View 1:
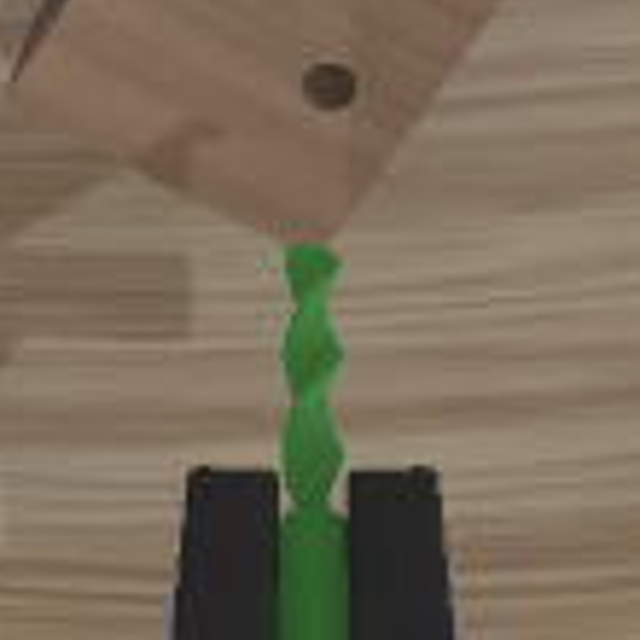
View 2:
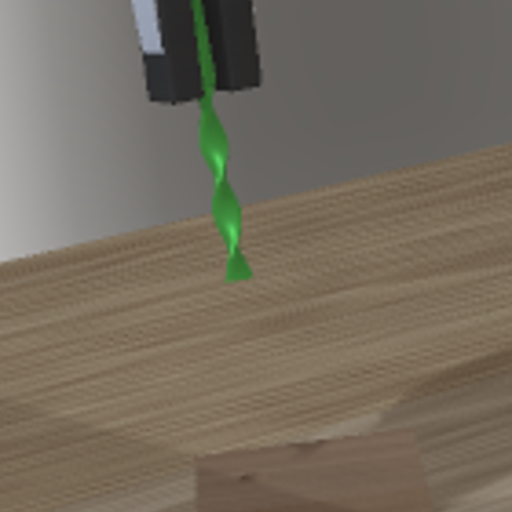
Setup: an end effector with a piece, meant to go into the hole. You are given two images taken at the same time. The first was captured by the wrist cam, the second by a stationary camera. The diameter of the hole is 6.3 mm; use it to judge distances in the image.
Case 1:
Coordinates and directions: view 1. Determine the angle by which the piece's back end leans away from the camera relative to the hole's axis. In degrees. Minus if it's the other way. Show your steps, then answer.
Leading end at (313, 254)
30 mm back along its center line: (313, 476)
If it were straight, that would be at (313, 446)
The difference has a component of 31.4 px farther from the camera
At about 9.08 px/mm, that's 31.4 / 9.08 = 3.5 mm
Its back end leans asin(3.5 / 30) = 7° that way, so its leading end points closer to the camera
Final answer: 7
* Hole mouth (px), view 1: (328, 87)
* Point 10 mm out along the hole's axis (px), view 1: (329, 128)
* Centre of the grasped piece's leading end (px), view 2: (239, 279)
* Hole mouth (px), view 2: (256, 476)
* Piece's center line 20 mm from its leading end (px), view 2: (218, 171)
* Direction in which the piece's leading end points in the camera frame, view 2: [0.18, 0.97, 0.18]
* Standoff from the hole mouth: 37.0 mm
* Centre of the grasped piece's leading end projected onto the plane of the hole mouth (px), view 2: (265, 475)
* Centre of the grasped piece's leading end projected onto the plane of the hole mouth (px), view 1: (313, 82)
